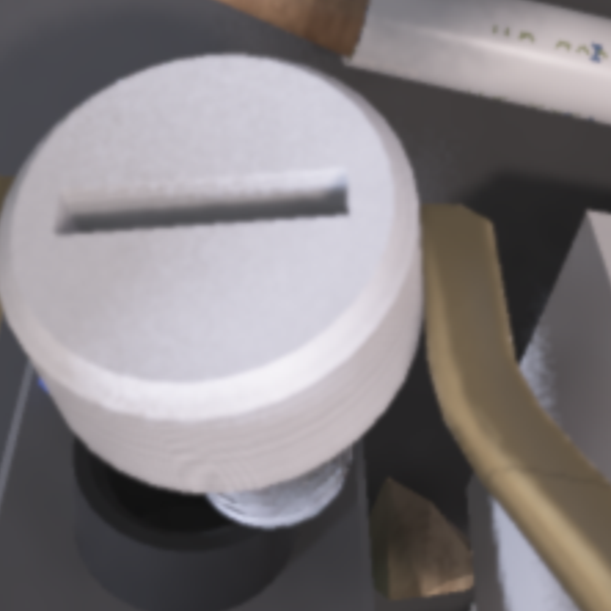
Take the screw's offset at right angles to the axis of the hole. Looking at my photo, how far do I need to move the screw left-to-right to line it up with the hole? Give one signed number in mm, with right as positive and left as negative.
-10 mm
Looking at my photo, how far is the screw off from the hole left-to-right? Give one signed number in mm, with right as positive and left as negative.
+10 mm
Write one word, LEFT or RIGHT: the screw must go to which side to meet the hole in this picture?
LEFT
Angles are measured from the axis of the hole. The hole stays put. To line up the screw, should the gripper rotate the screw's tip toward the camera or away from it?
Rotate the tip 18° toward the camera.
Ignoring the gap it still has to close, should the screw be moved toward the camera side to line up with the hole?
No
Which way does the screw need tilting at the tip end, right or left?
Left
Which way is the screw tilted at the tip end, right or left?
Right
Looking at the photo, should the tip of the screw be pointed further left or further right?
It should be pointed further left.
